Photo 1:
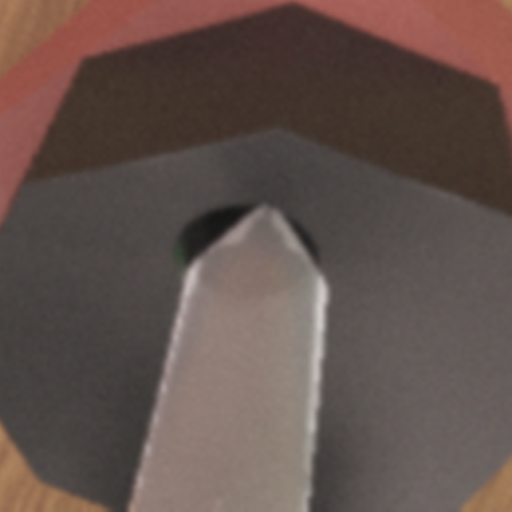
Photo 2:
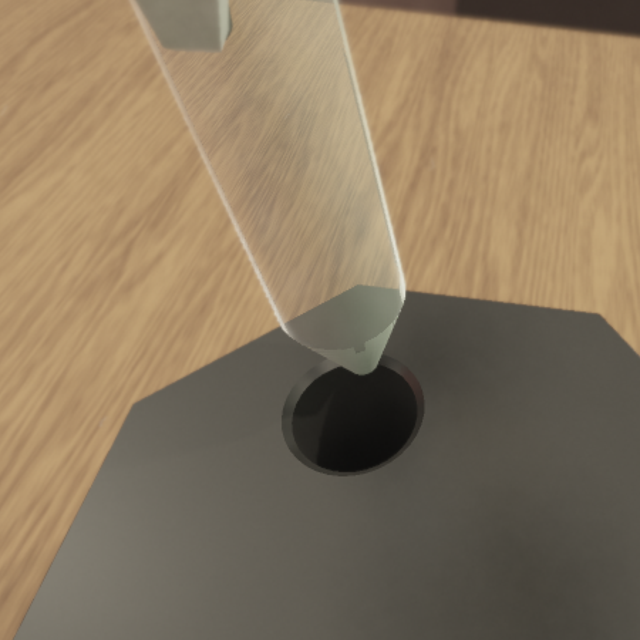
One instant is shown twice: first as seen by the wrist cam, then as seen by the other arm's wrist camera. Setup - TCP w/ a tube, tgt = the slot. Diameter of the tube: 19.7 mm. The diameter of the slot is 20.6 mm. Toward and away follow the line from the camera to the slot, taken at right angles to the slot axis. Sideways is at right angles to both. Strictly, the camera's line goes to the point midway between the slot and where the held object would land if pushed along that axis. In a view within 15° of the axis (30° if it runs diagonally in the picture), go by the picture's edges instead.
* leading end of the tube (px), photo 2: [363, 362]
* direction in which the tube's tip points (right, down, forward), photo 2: [0.09, 0.55, 0.83]
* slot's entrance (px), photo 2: [352, 410]
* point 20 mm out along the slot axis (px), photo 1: [232, 341]

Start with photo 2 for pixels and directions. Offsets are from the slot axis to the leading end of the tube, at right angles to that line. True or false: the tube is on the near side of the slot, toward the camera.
False
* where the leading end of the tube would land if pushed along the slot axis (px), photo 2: [363, 362]
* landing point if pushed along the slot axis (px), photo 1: [266, 218]
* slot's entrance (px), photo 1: [246, 259]
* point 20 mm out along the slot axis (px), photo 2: [323, 338]

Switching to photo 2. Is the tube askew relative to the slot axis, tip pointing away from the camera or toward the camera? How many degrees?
0 degrees
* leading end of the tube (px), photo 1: [266, 219]

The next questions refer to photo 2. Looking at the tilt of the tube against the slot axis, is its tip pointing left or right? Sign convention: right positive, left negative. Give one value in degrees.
0
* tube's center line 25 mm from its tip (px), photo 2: [329, 263]

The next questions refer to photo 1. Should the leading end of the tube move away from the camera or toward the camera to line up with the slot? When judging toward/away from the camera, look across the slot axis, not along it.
away

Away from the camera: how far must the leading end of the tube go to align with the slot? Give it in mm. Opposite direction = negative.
+9.1
